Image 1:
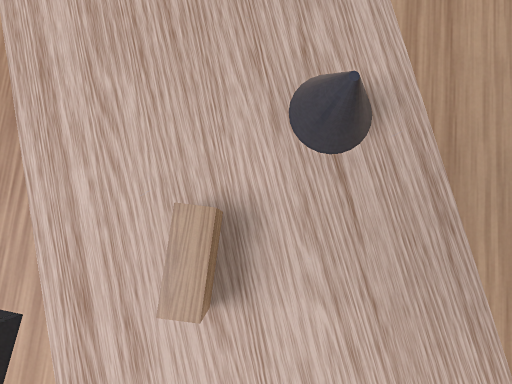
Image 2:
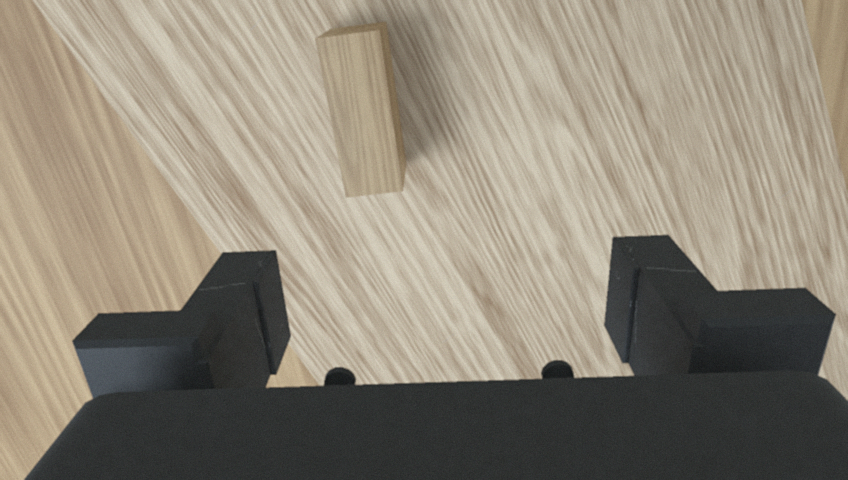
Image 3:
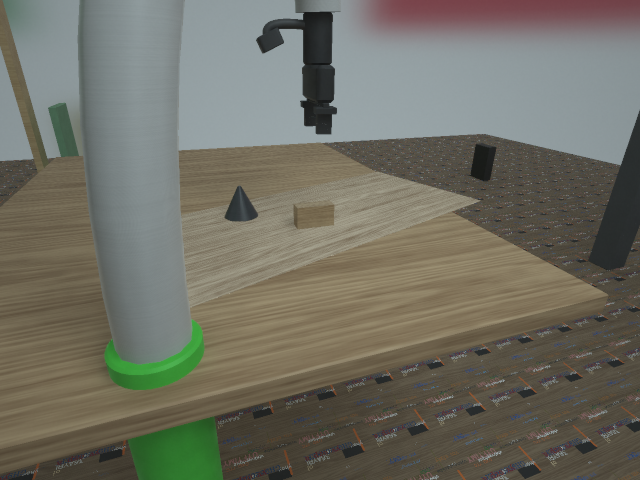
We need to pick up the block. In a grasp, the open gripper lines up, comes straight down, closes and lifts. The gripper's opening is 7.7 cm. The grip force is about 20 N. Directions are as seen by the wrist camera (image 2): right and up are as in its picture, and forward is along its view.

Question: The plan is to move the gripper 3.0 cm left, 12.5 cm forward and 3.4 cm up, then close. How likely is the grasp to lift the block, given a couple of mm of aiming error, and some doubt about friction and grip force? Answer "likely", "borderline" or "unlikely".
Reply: borderline

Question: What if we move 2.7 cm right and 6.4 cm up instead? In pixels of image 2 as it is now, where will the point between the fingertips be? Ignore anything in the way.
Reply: (558, 19)

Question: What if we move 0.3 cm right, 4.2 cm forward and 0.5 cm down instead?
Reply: (448, 294)

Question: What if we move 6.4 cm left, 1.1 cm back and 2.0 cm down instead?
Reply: (154, 384)

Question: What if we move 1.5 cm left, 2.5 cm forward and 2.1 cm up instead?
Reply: (387, 207)
